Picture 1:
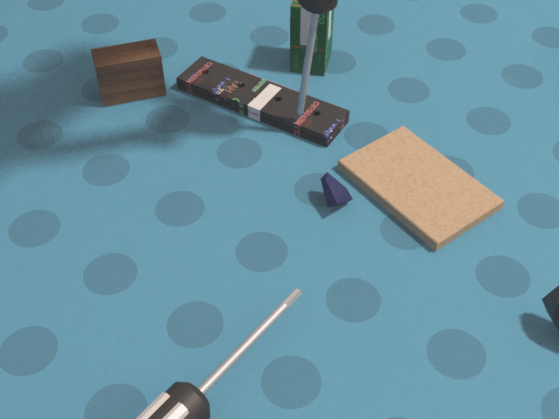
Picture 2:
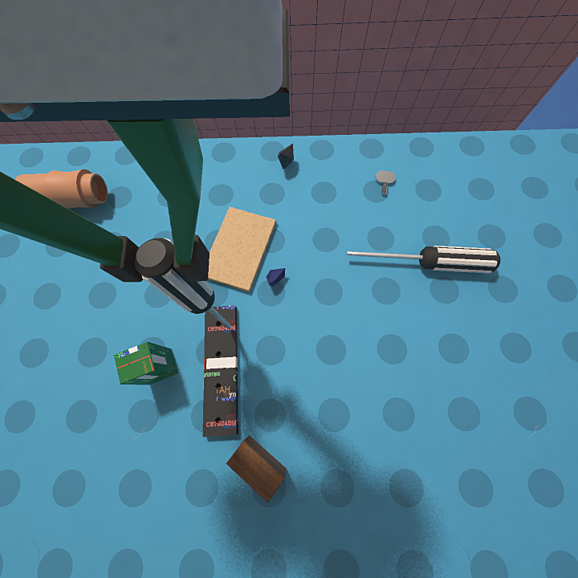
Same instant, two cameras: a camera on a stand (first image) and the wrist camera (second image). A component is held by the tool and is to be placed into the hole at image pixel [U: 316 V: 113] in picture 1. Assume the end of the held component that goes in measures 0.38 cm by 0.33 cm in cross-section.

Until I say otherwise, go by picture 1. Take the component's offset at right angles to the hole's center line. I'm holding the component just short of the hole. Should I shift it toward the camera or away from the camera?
I should shift it away from the camera.
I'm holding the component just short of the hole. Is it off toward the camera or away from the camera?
It's off toward the camera.
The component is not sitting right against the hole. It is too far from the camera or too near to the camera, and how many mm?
Too near to the camera, by 7.0 mm.
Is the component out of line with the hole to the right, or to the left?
left
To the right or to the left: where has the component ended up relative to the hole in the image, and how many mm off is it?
To the left, 9.2 mm
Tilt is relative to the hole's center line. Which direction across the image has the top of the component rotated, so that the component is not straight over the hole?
Right
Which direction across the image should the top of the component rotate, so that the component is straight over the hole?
Left
